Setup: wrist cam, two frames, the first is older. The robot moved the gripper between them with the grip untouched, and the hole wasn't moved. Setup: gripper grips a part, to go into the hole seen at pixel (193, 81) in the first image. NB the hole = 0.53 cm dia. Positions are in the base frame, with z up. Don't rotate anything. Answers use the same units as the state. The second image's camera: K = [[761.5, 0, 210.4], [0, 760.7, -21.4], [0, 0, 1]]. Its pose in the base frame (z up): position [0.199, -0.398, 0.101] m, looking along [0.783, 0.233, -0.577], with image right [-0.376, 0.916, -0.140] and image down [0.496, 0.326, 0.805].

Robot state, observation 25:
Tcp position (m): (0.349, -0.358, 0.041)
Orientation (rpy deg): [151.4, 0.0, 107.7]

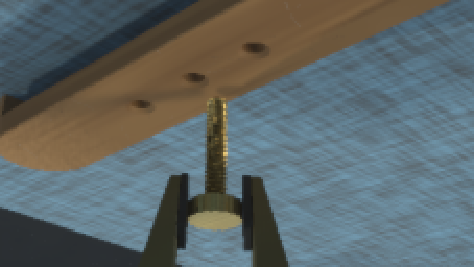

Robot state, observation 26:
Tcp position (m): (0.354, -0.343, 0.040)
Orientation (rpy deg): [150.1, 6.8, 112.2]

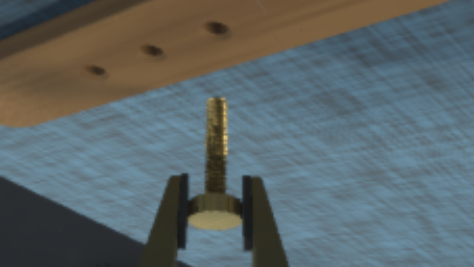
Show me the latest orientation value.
[150.1, 6.8, 112.2]

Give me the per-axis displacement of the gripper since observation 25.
(0.005, 0.015, -0.001)
